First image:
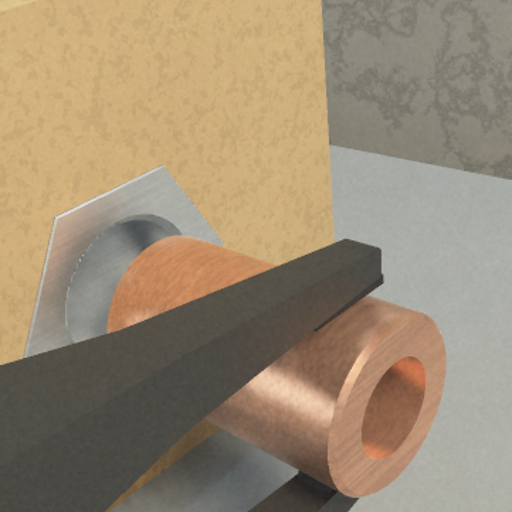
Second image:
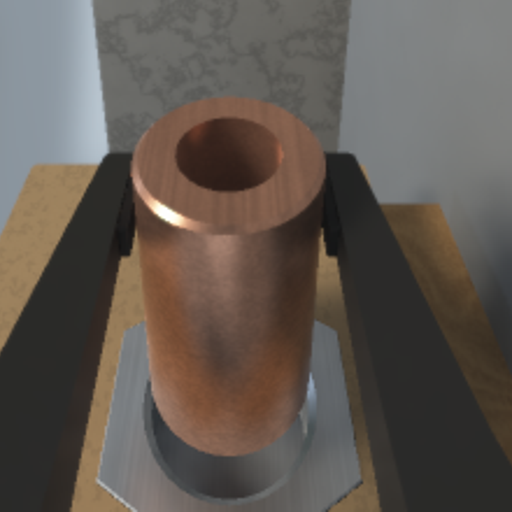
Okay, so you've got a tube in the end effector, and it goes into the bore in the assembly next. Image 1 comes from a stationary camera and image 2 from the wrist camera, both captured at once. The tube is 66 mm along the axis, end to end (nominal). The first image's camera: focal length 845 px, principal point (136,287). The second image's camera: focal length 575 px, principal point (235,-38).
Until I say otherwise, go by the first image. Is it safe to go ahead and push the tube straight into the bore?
Yes. It's lined up and straight, so push it straight in.
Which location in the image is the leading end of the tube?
(167,310)
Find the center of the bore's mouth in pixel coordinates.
(132,296)
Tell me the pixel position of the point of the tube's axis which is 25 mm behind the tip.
(240,342)
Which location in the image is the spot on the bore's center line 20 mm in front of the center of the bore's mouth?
(185,318)
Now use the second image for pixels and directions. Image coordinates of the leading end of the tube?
(230,362)
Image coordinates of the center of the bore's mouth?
(230,397)
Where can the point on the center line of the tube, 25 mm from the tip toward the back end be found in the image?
(229,292)
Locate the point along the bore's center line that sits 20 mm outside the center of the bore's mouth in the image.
(229,345)
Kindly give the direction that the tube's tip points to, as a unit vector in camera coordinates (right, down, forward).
[0.00, 0.92, 0.39]
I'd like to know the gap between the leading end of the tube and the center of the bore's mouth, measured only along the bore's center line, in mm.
13.4 mm
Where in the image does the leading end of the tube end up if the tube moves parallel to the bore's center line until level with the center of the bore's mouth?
(230,396)
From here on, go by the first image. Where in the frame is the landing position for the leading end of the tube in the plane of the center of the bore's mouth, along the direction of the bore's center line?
(133,295)
